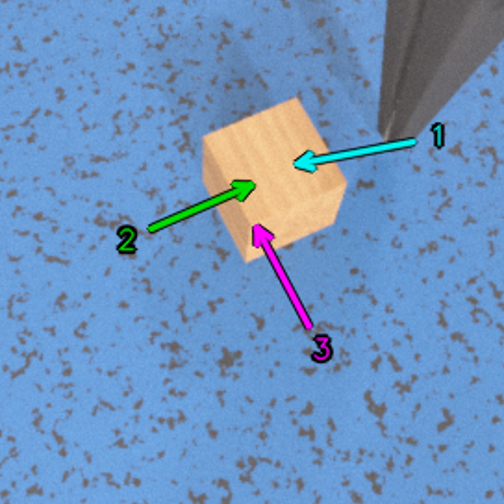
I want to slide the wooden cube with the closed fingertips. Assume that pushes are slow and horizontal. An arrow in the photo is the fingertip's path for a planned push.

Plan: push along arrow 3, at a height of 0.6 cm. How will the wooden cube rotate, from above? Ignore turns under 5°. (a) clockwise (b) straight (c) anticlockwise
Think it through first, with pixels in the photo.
The push goes from (308, 326) to (257, 227).
In the photo, it goes mostly up.
The center of mass is at (270, 181). Projected to the push's height, it's at (268, 193).
The push's line passes left of the center of mass.
Pushing up, left of the center of mass, turns it clockwise.
Answer: a
